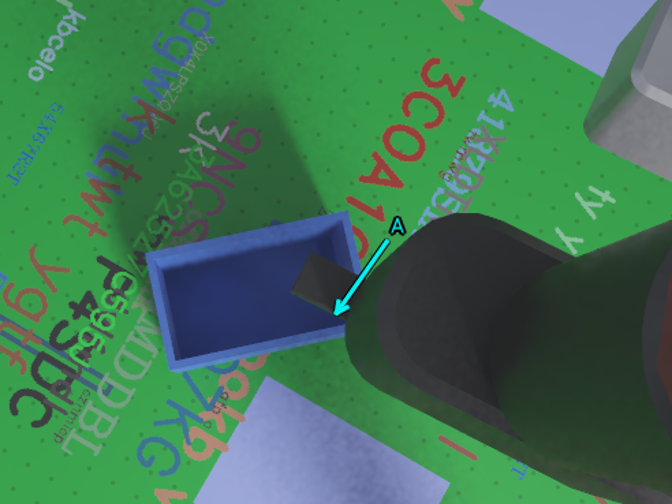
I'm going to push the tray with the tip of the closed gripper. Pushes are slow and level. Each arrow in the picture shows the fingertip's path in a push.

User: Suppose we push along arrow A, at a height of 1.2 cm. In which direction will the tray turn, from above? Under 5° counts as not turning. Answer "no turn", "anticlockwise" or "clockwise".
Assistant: clockwise
